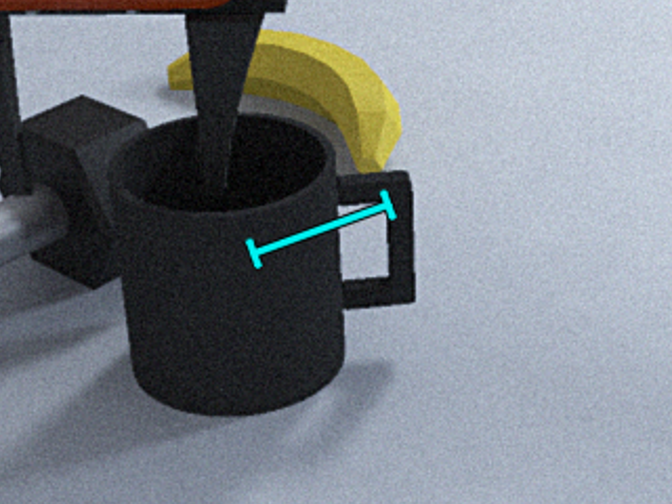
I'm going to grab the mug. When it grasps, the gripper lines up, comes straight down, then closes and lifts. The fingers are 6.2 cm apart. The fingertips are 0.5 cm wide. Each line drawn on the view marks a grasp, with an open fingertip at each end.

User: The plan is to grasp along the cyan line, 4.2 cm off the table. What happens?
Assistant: It's held firmly, and lifts cleanly.
